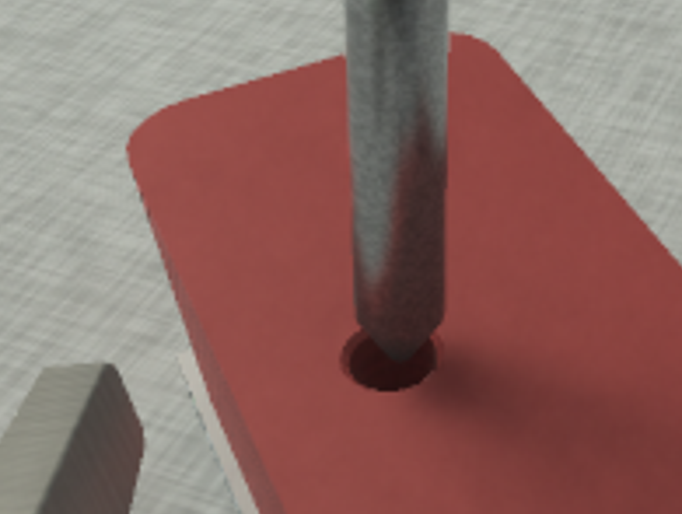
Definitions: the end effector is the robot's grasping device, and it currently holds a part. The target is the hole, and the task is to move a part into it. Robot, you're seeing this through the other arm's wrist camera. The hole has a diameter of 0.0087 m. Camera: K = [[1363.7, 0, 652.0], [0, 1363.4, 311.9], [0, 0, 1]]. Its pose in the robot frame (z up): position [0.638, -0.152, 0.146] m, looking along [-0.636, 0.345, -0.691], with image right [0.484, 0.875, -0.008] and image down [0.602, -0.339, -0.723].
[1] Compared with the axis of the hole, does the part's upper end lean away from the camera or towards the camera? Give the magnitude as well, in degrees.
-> Away, 6 deg
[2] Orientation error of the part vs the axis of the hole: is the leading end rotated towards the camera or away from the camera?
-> Towards
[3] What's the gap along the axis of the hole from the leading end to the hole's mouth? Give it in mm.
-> 0.3 mm
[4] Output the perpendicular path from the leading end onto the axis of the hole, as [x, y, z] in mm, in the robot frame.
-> [-0.8, -0.6, 0.0]
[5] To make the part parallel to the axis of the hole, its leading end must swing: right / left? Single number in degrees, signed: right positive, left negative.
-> 8
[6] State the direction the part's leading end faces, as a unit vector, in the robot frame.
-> [0.07, -0.16, -0.99]
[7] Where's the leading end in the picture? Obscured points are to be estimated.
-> (400, 354)
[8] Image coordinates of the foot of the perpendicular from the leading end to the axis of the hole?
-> (391, 351)
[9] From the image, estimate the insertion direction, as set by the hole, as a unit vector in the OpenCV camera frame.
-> [0.01, 0.72, 0.69]
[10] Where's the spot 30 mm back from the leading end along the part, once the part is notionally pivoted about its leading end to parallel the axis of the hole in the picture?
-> (350, 96)
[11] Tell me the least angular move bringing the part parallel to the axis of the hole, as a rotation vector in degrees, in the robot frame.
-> [9, 4, 0]
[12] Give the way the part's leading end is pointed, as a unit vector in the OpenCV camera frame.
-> [-0.10, 0.81, 0.58]
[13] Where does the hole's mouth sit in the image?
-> (392, 354)
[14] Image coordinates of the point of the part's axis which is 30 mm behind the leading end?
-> (397, 73)
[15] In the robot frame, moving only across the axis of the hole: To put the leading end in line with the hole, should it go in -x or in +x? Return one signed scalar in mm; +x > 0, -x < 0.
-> -0.8
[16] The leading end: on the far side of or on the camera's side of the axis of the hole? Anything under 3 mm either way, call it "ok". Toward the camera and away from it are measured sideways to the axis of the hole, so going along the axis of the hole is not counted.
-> ok
